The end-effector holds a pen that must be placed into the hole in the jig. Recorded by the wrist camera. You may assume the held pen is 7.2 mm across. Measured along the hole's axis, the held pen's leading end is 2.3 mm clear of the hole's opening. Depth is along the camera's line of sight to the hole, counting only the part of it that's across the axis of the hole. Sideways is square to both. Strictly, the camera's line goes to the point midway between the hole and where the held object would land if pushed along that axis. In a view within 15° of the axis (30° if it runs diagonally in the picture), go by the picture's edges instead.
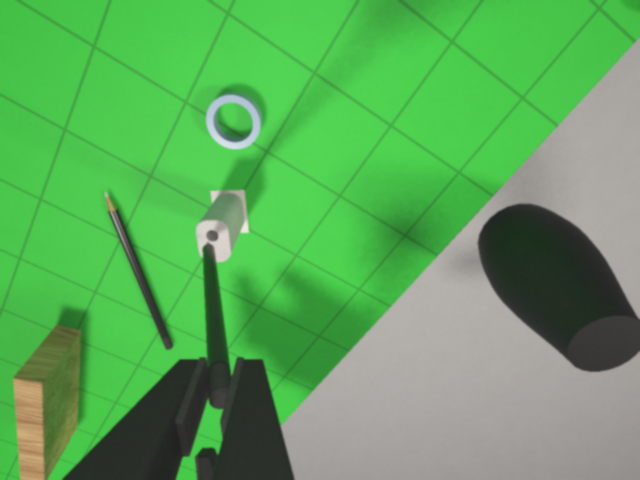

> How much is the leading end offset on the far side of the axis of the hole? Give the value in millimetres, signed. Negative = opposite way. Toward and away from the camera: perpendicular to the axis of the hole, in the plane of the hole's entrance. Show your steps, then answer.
Leading end at (207, 242), hole at (212, 235)
Gap along the axis ≈ 2.3 mm
Pushed straight in, it lands at (208, 240)
Its miss has a component of 5.7 px further from the camera
Scale that way ≈ 1.44 px/mm
Offset = 5.7 / 1.44 = 4.0 mm
=> 4.0

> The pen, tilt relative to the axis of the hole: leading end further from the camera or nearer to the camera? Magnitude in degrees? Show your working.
Leading end at (207, 242)
50 mm back along its center line: (210, 272)
If it were straight, that would be at (183, 283)
The difference has a component of 20.0 px nearer to the camera
At about 1.7 px/mm, that's 20.0 / 1.7 = 11.8 mm
Its back end leans asin(11.8 / 50) = 14° that way, so its leading end points further from the camera
=> further, 14 deg

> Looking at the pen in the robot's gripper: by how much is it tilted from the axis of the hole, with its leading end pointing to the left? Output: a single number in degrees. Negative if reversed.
10

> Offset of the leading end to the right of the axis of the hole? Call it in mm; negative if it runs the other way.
-0.4
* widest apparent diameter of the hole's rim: 13 px
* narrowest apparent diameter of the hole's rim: 11 px
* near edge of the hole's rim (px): (215, 231)
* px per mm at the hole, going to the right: 1.7
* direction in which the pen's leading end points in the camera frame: [-0.27, -0.30, 0.91]
